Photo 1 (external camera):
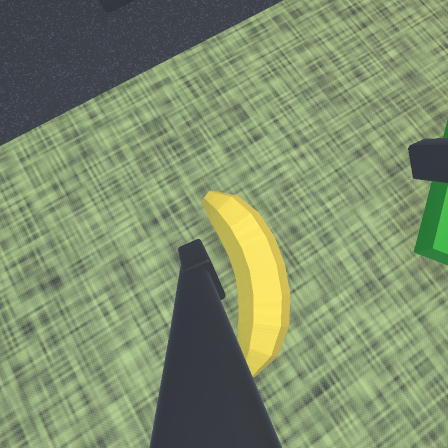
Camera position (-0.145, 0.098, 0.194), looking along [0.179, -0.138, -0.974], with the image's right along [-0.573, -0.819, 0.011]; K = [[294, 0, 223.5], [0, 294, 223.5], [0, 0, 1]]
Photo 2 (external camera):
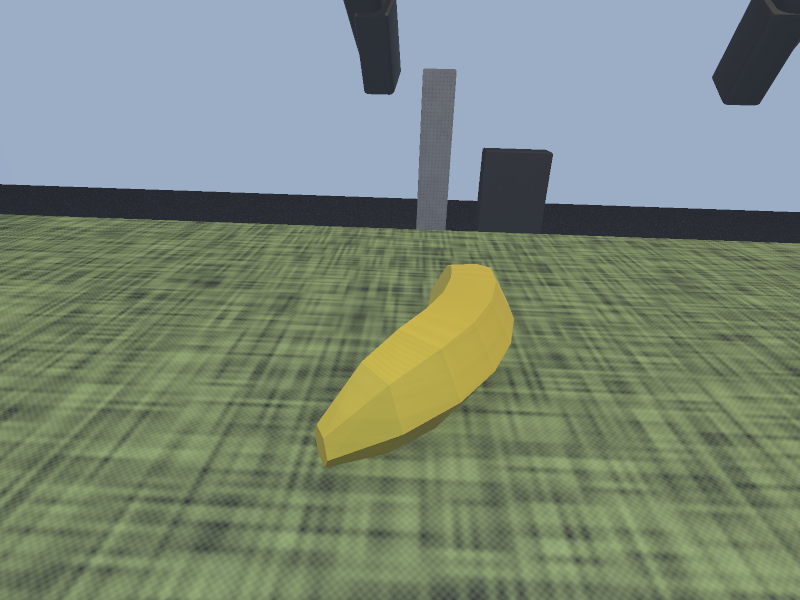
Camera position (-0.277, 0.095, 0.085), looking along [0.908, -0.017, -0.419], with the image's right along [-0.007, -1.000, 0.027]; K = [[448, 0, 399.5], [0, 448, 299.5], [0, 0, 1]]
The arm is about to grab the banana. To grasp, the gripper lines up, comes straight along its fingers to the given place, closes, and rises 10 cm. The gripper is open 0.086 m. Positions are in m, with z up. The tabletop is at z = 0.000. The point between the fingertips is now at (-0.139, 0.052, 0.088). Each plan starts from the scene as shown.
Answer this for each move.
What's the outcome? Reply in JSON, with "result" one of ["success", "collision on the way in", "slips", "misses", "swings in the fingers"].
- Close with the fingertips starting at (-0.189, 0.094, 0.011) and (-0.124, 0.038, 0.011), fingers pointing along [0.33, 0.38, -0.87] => {"result": "collision on the way in"}
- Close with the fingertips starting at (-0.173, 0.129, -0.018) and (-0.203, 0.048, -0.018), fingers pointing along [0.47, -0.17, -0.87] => {"result": "collision on the way in"}
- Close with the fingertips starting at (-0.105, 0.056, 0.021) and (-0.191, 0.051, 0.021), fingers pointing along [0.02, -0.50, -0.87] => {"result": "collision on the way in"}
